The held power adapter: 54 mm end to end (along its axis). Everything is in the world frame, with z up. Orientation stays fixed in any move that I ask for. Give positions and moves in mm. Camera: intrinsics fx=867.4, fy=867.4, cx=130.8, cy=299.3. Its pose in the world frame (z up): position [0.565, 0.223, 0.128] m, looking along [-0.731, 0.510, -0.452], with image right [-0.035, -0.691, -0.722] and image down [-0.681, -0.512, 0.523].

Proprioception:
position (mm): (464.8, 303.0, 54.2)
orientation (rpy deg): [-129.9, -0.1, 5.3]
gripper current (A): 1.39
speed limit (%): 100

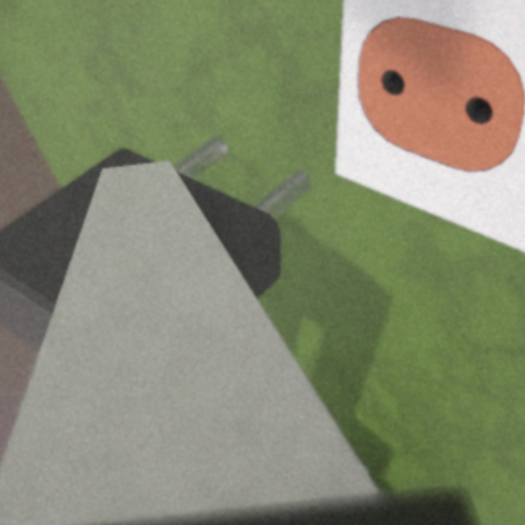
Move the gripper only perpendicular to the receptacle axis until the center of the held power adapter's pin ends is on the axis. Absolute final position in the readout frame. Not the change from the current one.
(465.0, 291.7, 54.2)

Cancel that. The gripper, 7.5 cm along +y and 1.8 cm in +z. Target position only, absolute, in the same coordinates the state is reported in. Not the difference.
(464.8, 378.0, 72.2)
